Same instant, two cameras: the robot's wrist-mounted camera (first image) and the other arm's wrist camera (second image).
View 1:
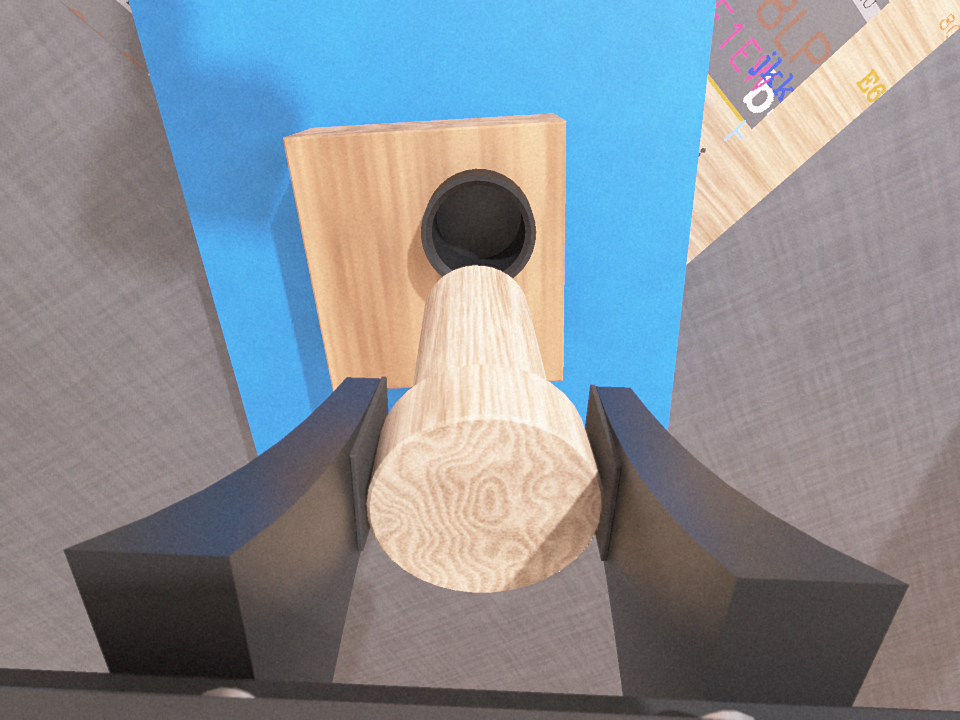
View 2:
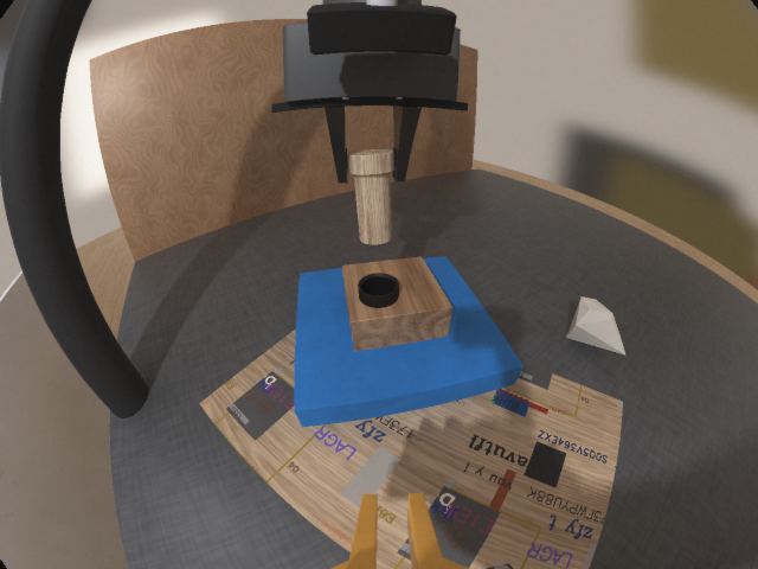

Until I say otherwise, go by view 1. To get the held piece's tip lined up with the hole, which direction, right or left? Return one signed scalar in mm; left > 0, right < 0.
0
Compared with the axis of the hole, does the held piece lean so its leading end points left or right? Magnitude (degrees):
Left, 1.7 deg
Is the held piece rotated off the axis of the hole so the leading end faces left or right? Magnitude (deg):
Left, 1.7 deg
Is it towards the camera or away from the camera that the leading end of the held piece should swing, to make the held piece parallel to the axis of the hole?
Away
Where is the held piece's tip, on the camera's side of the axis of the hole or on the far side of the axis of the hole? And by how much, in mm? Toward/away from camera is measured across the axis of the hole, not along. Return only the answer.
Far side, 10 mm
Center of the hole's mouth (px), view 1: (478, 235)
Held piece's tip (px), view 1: (476, 315)
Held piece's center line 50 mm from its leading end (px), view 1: (482, 438)
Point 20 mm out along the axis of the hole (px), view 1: (478, 254)
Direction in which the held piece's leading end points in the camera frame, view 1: [-0.03, -0.48, 0.87]
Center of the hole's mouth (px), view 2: (378, 284)
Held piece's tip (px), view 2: (376, 237)
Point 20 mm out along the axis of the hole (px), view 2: (377, 263)
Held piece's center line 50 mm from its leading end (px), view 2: (371, 175)
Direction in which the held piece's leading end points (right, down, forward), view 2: [0.05, 0.83, 0.56]
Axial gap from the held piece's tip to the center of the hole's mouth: 37 mm
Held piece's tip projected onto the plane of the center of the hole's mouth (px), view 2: (377, 277)
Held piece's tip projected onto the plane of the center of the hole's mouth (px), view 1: (477, 268)
